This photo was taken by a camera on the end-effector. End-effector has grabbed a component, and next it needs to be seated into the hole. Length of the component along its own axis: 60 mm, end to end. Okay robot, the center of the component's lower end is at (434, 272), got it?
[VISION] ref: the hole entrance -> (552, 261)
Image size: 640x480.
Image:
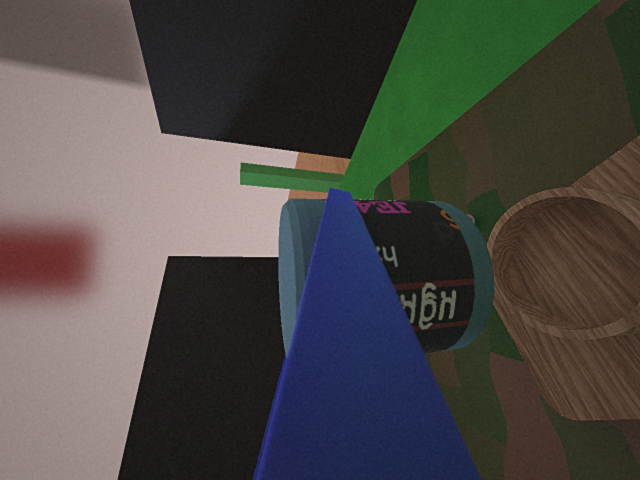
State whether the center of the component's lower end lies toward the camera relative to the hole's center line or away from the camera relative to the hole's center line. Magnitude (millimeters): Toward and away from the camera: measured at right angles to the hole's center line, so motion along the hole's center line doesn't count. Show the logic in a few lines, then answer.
Leading end at (434, 272), hole at (552, 261)
Gap along the axis ≈ 59.8 mm
Pushed straight in, it lands at (538, 271)
Its miss has a component of 14.8 px away from the camera
Scale that way ≈ 2.47 px/mm
Offset = 14.8 / 2.47 = 6.0 mm
Final answer: away, 6.0 mm
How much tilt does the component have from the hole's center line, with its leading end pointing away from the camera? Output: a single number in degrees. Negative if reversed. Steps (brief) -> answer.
If it were straight, the component would be seen about 49° from end-on
It's seen about 52° from end-on
Its back end leans 52 - 49 = 3° away from the camera, so its leading end points toward the camera
Final answer: -3
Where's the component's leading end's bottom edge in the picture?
(440, 339)
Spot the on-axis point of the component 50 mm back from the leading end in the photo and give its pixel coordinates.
(313, 279)
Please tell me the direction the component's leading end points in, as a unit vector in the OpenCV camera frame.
[0.97, -0.02, 0.24]
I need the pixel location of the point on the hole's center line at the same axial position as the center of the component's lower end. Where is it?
(445, 260)
